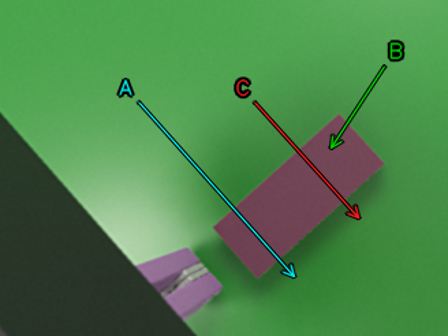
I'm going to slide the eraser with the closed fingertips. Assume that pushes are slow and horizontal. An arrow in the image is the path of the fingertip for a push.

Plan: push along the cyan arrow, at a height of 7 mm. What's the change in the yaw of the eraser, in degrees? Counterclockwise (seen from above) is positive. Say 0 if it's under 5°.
56
